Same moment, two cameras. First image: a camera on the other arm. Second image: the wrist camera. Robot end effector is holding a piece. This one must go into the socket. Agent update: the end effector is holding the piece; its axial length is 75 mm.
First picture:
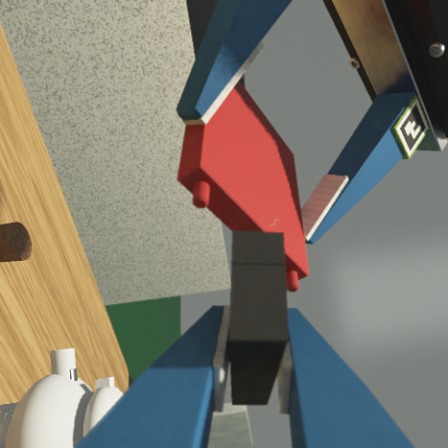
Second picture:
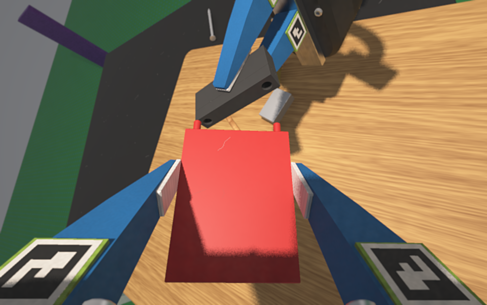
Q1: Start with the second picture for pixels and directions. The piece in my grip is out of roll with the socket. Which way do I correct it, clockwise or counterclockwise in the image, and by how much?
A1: Counterclockwise, by 38.1°.

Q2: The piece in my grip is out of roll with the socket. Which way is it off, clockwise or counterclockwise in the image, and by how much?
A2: Clockwise, by 38.1°.

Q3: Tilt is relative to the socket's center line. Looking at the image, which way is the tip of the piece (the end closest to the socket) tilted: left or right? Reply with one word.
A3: right

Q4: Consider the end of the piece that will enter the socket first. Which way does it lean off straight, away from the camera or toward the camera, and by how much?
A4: Toward the camera, 5.5°
